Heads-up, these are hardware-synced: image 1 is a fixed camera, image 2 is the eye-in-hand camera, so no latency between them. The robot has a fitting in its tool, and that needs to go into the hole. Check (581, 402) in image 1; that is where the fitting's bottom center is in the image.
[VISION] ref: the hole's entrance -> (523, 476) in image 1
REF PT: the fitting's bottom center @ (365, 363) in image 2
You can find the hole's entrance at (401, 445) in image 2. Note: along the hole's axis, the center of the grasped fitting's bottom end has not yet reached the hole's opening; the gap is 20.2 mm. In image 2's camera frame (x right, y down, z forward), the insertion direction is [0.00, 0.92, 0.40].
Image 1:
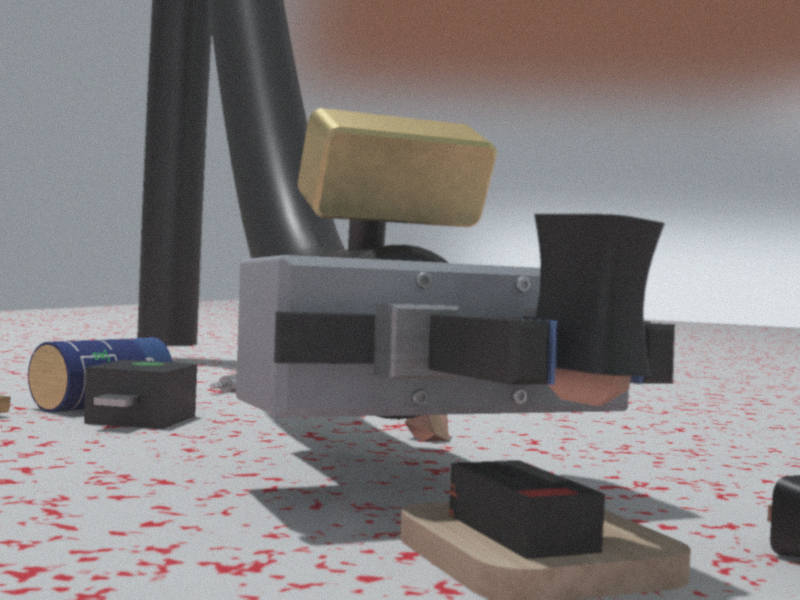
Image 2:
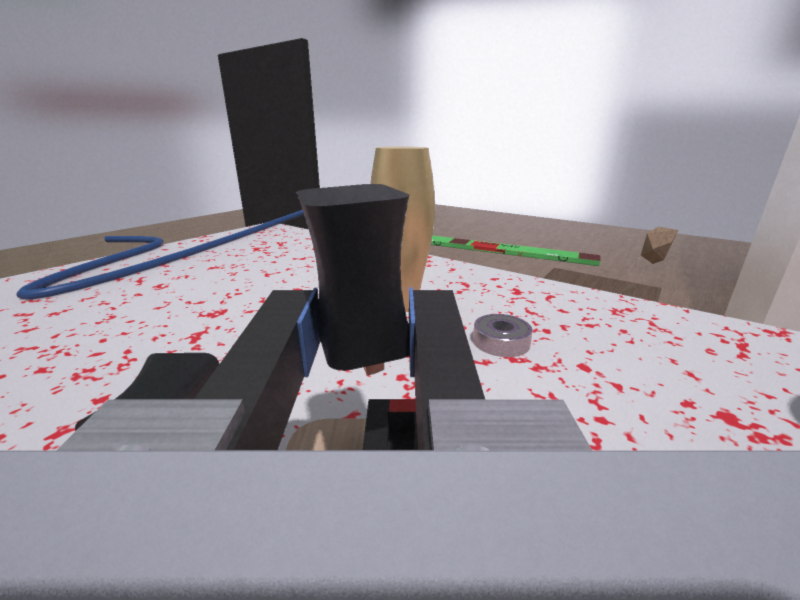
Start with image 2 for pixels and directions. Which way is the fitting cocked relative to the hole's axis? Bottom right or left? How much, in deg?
Right, 2.7°
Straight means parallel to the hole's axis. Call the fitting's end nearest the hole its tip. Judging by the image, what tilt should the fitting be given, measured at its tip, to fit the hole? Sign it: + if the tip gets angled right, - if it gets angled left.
-2.7°
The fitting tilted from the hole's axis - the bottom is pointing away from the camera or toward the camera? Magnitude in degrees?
Toward, 0.3°
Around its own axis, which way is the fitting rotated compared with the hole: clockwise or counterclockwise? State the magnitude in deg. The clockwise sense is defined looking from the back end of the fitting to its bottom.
Counterclockwise, 18.2°
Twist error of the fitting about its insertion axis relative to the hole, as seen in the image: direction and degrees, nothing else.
counterclockwise 18.2°
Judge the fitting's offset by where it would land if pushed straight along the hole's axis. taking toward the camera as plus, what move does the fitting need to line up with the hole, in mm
+10.0 mm
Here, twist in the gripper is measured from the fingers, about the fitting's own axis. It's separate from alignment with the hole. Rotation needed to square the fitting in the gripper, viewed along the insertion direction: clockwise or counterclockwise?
Clockwise
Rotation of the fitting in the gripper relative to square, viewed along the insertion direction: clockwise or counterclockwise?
Counterclockwise
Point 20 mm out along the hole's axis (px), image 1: (527, 398)
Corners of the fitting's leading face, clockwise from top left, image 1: (560, 399), (566, 399), (602, 405), (597, 405)
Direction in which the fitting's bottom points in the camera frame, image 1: [-0.09, 1.00, 0.02]
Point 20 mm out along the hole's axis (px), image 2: (401, 385)
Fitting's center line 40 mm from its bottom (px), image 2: (351, 218)
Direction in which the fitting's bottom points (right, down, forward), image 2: [0.05, 0.92, 0.40]
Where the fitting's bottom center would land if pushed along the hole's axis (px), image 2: (368, 421)
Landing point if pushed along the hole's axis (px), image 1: (577, 483)
